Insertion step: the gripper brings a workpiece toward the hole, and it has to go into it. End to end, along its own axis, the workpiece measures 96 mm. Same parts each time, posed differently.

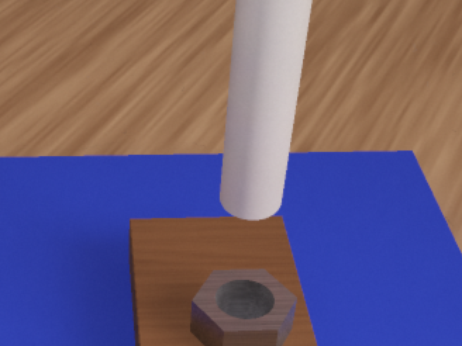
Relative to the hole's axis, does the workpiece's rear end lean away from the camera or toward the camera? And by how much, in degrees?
8 deg toward

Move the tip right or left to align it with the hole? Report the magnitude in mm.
1.3 mm right
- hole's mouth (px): [244, 298]

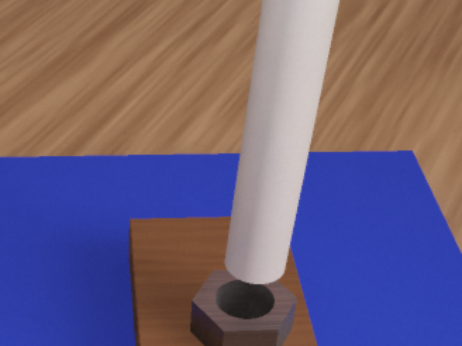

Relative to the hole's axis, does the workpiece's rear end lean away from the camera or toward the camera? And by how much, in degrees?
0 deg

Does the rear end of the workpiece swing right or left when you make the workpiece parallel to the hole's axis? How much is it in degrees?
2 deg left

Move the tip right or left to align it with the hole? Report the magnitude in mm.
1.4 mm left
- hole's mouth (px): [244, 298]

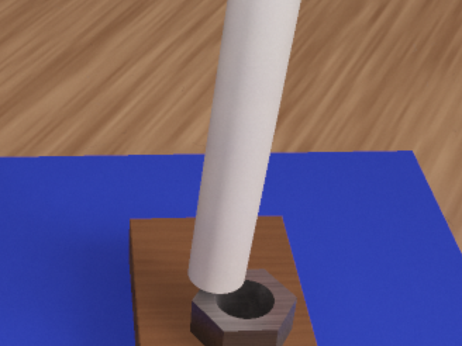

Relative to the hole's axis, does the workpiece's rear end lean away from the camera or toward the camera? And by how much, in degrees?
1 deg toward

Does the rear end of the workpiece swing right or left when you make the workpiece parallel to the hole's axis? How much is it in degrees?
4 deg left

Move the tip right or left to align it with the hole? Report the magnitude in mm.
7.5 mm right
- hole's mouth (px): [244, 298]

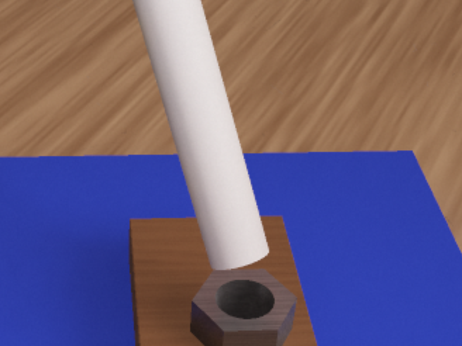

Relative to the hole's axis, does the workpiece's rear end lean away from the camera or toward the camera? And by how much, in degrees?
22 deg away

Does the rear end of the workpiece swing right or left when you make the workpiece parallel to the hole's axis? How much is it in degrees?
21 deg right

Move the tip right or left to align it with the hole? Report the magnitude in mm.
2.2 mm right
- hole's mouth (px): [244, 298]

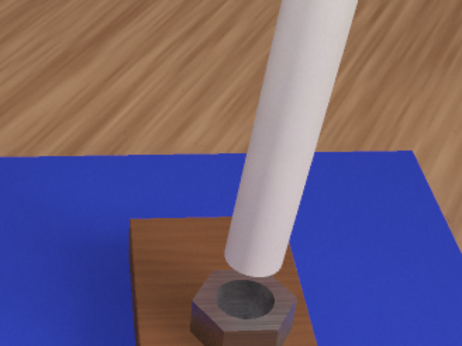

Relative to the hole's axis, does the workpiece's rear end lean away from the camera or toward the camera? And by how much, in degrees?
1 deg toward

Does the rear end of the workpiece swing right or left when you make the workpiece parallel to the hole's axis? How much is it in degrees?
6 deg left

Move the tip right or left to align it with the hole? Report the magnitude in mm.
0.8 mm left
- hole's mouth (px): [244, 298]

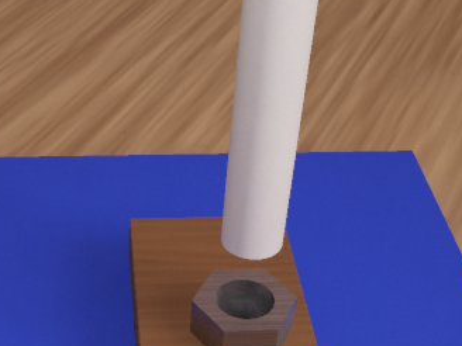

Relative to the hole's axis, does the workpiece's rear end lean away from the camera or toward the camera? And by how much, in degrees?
0 deg

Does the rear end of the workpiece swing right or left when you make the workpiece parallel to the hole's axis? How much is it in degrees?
0 deg

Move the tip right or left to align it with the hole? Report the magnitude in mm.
0.0 mm
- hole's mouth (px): [244, 298]

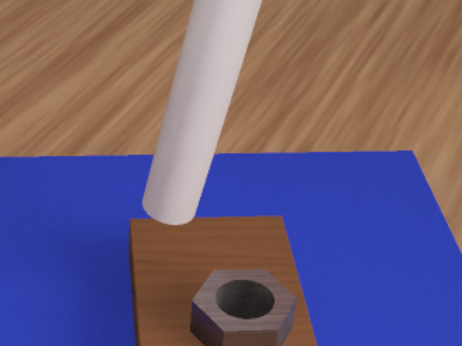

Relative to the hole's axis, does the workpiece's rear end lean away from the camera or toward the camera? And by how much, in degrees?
3 deg toward

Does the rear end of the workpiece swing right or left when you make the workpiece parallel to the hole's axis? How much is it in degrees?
11 deg left

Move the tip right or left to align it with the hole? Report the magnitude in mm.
20.5 mm right
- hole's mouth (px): [244, 298]

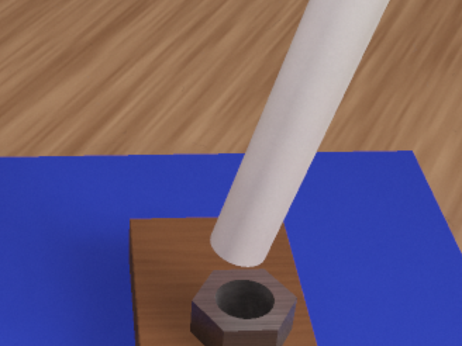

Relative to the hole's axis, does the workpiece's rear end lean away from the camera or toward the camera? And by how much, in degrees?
1 deg toward

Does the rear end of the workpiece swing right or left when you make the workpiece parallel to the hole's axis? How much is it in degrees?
14 deg left

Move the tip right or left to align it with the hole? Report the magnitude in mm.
3.0 mm right
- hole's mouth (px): [244, 298]
